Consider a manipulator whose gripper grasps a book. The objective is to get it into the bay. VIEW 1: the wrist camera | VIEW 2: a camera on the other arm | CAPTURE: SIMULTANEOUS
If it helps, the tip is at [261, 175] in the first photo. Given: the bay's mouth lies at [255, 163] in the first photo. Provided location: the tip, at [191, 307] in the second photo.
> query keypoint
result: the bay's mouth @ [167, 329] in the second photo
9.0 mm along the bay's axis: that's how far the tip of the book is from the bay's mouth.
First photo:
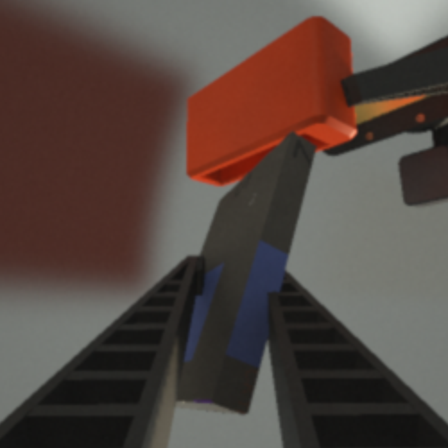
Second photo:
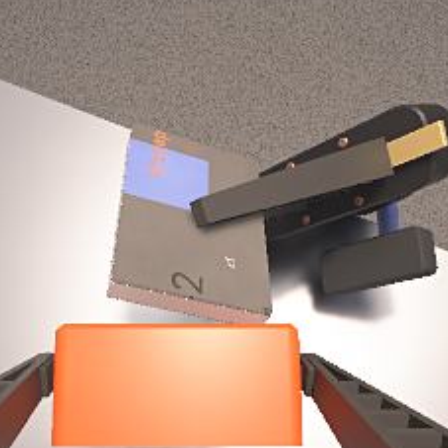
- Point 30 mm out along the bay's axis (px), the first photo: [257, 232]
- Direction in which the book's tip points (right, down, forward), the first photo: [0.28, -0.86, 0.43]
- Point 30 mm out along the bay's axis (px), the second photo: [167, 245]
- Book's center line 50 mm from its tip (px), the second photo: [192, 211]
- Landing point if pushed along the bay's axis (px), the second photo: [191, 331]
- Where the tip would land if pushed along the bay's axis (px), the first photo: [261, 154]
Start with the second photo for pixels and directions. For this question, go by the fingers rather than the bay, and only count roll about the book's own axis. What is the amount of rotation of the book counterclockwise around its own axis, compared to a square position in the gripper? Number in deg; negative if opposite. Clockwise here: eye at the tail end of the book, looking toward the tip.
-27
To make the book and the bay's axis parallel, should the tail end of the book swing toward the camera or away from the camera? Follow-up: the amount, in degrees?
Toward, 24 deg
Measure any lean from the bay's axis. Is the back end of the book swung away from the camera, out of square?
Yes
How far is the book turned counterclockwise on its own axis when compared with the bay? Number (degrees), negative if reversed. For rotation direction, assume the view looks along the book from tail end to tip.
17
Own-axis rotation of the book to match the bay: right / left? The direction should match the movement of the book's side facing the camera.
Left
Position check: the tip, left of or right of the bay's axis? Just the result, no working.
Right
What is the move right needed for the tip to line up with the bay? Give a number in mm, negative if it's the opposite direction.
-8.4
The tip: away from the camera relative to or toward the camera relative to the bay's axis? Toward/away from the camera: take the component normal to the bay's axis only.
Away
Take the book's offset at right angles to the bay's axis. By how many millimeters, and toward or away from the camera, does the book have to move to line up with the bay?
5.3 mm toward the camera.
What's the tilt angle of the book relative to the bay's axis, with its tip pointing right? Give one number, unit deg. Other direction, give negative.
-1
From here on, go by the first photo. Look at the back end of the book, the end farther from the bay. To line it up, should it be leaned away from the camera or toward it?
Away
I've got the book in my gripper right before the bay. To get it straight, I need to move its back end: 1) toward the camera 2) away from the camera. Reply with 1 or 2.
2
